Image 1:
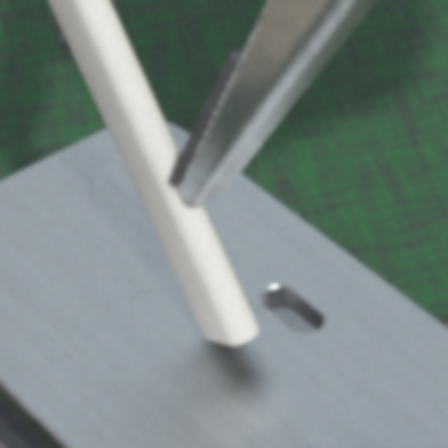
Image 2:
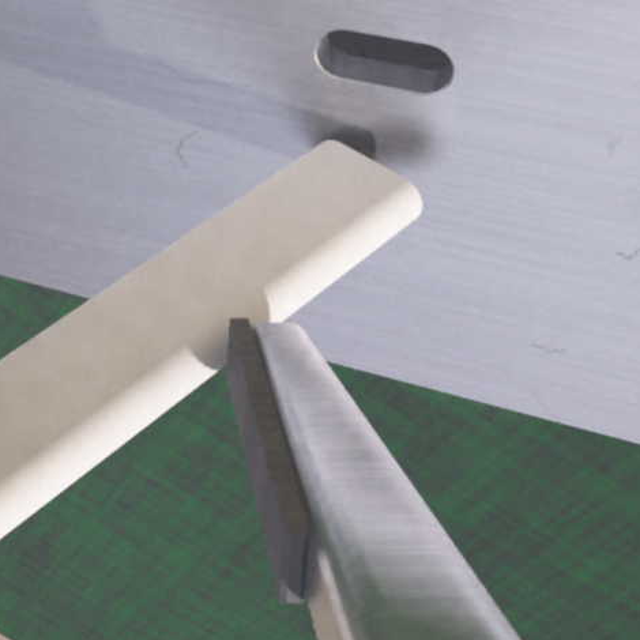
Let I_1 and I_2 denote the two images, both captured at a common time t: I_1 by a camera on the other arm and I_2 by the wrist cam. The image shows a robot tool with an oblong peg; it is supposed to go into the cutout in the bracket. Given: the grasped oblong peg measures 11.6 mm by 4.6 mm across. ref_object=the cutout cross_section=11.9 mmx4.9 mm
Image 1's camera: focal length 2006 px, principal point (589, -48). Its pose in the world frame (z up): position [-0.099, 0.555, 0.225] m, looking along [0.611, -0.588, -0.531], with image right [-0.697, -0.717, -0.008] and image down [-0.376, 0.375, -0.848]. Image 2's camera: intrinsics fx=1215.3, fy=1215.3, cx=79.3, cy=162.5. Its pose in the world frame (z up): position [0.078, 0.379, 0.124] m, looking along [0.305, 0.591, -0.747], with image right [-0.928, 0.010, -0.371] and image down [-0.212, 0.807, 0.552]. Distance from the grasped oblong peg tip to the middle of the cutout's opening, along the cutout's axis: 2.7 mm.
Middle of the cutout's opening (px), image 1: (292, 308)
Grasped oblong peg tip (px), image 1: (231, 333)
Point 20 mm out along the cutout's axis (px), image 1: (279, 199)
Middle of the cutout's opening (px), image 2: (382, 62)
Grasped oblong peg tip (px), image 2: (368, 179)
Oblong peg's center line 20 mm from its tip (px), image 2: (218, 287)
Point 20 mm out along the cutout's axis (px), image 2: (333, 192)
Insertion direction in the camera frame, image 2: [0.37, -0.55, 0.75]
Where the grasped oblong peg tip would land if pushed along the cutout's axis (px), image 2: (374, 162)
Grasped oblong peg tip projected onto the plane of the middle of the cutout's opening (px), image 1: (233, 347)

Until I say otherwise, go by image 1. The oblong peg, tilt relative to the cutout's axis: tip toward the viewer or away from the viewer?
Toward

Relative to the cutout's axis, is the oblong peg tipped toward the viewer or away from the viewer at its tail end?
Away

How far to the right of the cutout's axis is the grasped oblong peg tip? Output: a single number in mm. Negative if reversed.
-9

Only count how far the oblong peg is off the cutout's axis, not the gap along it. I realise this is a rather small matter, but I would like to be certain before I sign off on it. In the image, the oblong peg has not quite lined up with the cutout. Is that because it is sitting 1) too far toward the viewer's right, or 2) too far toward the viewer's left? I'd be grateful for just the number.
2

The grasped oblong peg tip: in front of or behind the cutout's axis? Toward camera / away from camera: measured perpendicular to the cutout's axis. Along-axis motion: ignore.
In front

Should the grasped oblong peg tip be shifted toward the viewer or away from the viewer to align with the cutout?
Away

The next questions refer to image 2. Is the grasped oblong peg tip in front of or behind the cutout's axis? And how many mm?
11 mm behind

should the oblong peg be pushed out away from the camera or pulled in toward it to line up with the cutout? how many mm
pulled in toward the camera, 11 mm
